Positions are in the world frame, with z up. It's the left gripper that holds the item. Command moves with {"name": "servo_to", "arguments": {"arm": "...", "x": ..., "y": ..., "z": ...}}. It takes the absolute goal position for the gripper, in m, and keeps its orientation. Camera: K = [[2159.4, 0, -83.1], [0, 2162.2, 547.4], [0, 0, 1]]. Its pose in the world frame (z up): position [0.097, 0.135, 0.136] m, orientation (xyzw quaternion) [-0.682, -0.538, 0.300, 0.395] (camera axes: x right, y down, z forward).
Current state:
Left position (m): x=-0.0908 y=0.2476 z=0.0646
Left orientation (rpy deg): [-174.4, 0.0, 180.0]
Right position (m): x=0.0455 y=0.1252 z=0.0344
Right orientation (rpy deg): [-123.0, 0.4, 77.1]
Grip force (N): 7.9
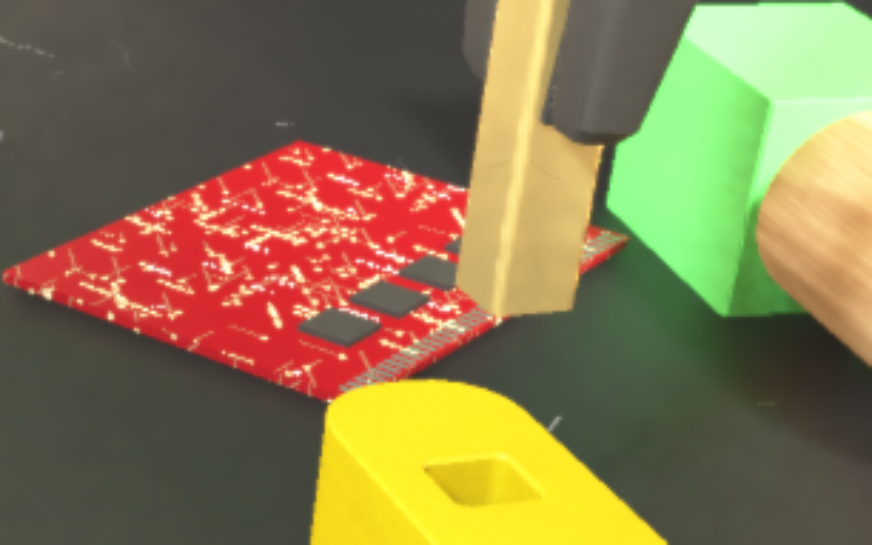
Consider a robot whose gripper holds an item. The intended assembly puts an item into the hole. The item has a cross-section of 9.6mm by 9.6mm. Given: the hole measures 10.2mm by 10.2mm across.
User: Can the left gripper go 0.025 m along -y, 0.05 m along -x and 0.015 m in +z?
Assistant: {"name": "servo_to", "arguments": {"arm": "left", "x": -0.1408, "y": 0.2226, "z": 0.0796}}
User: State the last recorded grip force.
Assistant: 7.9 N
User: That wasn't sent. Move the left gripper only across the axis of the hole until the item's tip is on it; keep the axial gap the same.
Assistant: {"name": "servo_to", "arguments": {"arm": "left", "x": -0.0906, "y": 0.2476, "z": 0.0646}}
